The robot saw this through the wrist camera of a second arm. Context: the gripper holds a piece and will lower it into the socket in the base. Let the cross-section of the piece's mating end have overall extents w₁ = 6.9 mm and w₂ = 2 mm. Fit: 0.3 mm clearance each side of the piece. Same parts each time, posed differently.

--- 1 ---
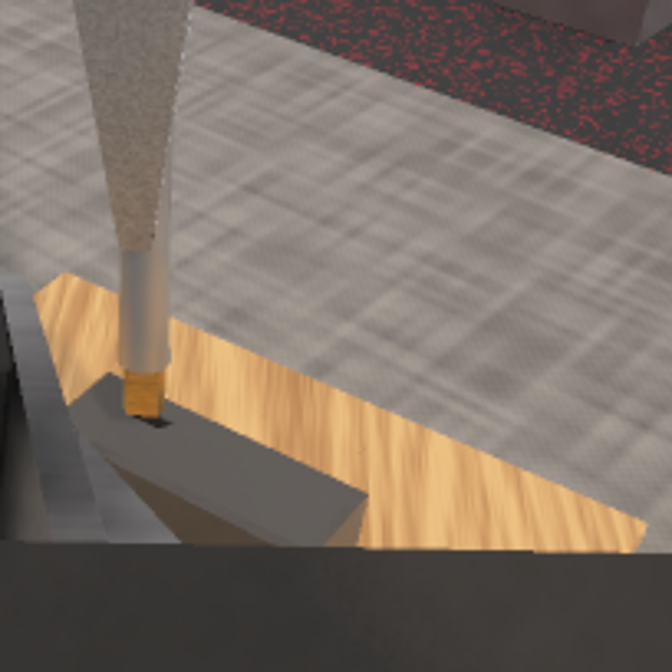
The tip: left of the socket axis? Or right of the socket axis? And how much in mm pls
1 mm left

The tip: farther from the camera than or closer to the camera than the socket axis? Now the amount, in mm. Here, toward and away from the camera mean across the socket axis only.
8 mm closer
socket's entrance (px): (149, 417)
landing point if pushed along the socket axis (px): (140, 447)

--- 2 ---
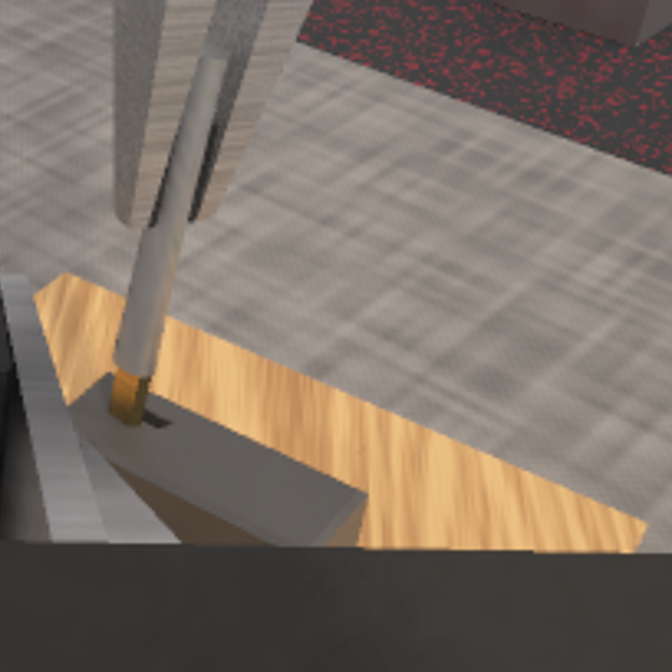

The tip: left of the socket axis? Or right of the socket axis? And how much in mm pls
5 mm left

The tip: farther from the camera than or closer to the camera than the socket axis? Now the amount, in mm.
1 mm closer
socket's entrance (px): (149, 417)
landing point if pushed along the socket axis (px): (121, 419)

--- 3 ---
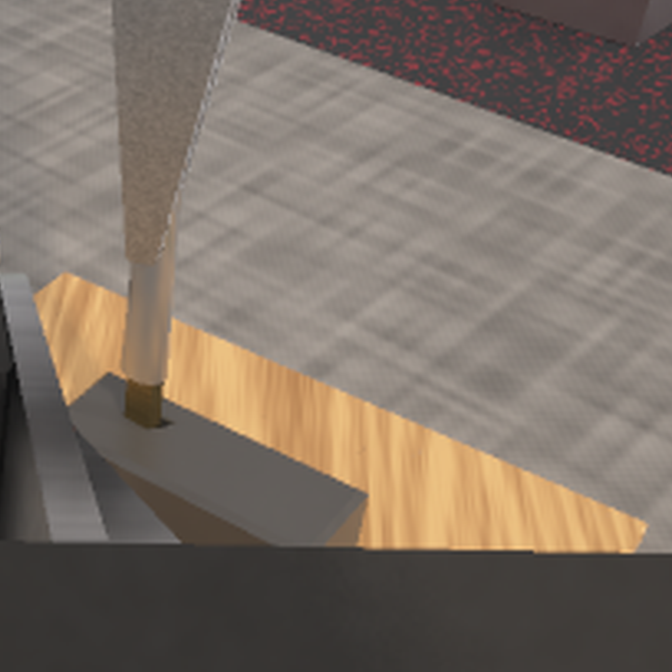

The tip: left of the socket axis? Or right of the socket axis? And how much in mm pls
2 mm left

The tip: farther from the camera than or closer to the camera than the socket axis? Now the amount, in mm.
1 mm closer
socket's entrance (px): (149, 417)
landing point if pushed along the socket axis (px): (139, 421)

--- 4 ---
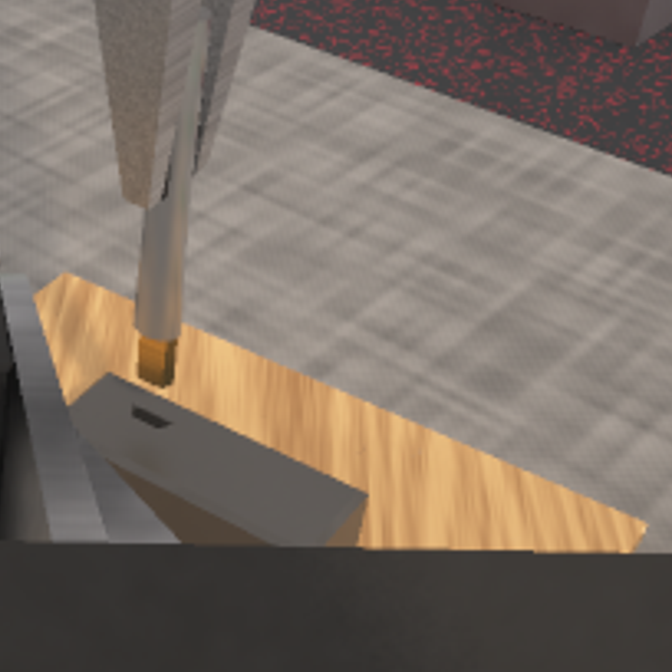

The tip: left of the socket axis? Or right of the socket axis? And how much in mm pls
0 mm

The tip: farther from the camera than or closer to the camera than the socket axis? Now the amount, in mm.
0 mm
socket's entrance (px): (149, 417)
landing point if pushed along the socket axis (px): (149, 417)
